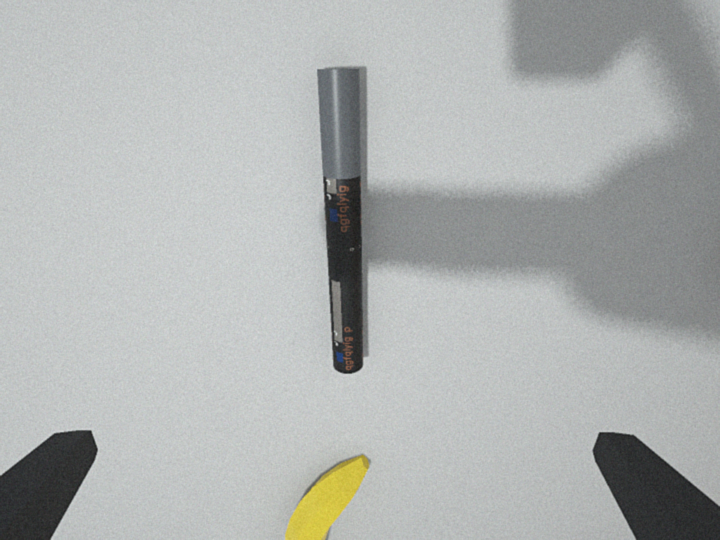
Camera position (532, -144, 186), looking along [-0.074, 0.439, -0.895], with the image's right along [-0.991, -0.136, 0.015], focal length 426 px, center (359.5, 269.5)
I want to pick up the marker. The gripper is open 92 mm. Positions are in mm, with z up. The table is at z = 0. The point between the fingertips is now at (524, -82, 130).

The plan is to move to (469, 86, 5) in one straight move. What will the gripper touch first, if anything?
The banana
